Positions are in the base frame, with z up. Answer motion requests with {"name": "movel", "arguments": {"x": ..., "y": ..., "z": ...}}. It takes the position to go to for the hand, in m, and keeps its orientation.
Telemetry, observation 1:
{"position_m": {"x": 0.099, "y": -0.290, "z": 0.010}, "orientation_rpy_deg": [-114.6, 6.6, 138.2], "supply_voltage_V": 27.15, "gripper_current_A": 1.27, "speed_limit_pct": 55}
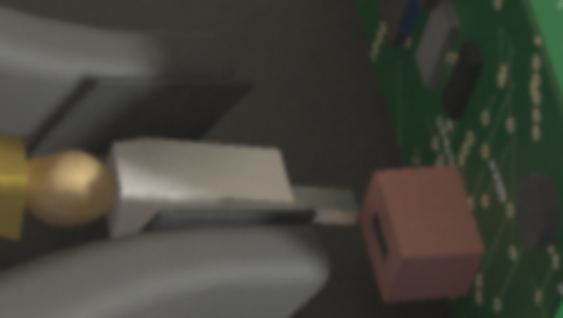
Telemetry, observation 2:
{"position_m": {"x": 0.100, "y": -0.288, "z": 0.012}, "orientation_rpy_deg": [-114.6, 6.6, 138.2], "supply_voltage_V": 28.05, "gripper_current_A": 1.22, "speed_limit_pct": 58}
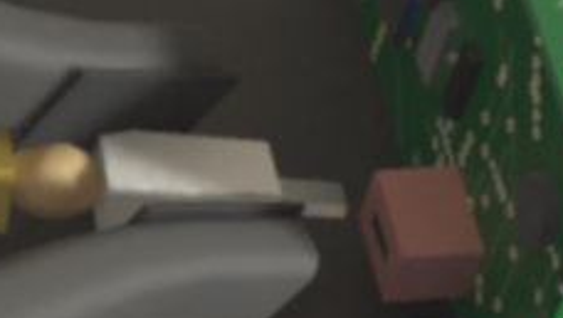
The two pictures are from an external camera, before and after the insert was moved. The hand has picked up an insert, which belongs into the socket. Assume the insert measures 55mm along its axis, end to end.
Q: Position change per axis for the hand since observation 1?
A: {"x": 0.001, "y": 0.002, "z": 0.002}
